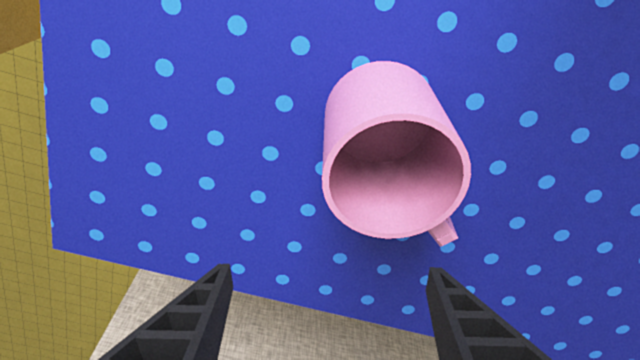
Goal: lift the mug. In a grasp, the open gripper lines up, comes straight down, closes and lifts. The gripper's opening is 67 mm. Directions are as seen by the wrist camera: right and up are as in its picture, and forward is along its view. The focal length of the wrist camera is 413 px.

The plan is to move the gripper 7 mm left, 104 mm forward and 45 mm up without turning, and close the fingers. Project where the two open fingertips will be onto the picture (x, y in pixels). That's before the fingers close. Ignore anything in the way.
(256, 160) and (369, 161)

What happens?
It's held firmly, and lifts cleanly.

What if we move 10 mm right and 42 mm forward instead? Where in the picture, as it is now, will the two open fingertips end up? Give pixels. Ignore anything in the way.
(274, 253) and (426, 256)

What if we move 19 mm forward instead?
(242, 264) and (414, 267)

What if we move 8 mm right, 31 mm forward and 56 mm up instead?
(265, 125) and (426, 127)

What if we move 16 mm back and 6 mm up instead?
(220, 267) and (441, 271)

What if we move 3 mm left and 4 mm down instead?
(223, 288) and (419, 291)

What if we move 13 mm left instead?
(194, 275) and (389, 279)

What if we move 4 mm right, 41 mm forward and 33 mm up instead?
(260, 180) and (412, 182)

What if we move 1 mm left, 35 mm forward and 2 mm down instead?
(247, 261) and (404, 264)
